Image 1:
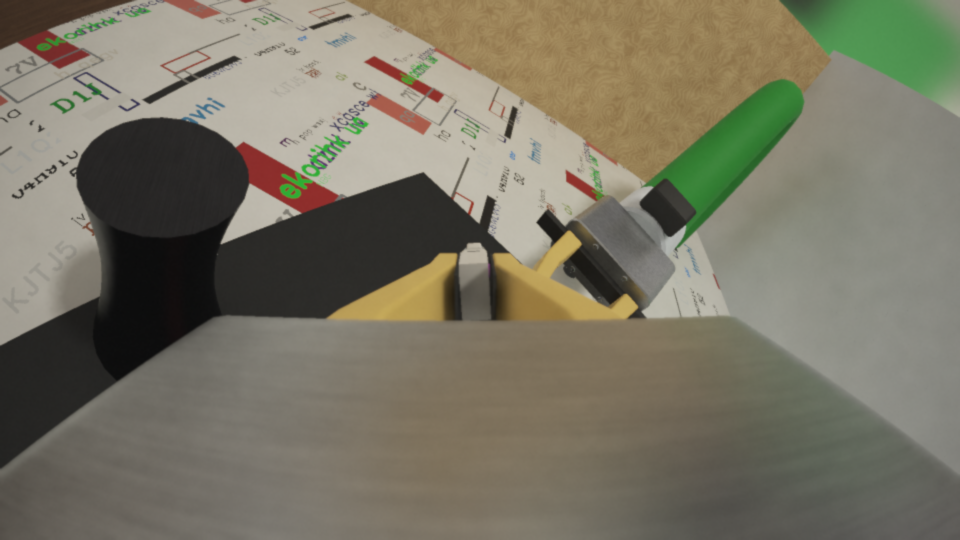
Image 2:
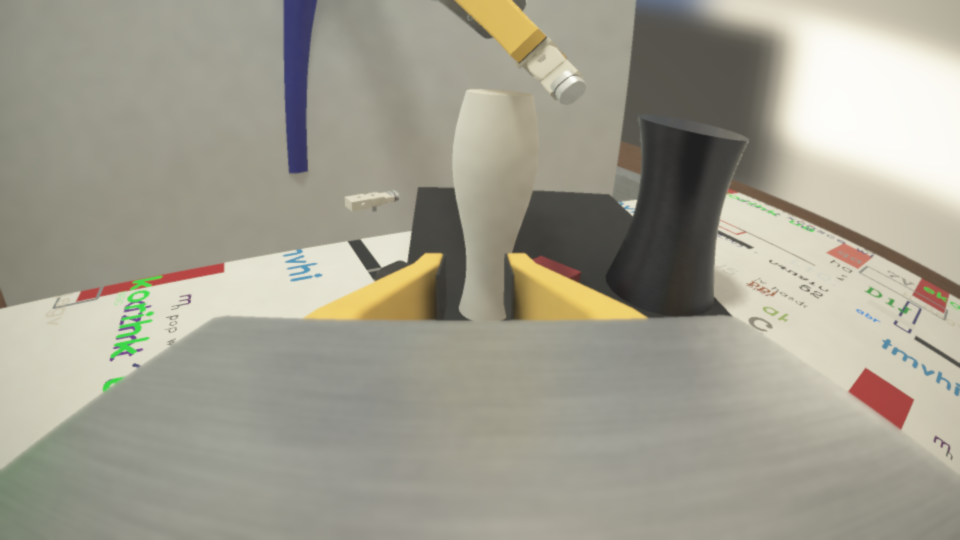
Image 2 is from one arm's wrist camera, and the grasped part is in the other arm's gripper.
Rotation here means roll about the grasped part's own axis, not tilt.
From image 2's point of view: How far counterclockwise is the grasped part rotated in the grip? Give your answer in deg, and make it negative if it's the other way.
-3.4
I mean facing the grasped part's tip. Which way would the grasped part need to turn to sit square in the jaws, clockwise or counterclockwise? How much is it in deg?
3.4° counterclockwise
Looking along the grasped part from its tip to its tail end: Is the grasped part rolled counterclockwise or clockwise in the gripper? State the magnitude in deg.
3.4° clockwise
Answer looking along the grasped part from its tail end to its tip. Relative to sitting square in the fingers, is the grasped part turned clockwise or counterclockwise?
counterclockwise
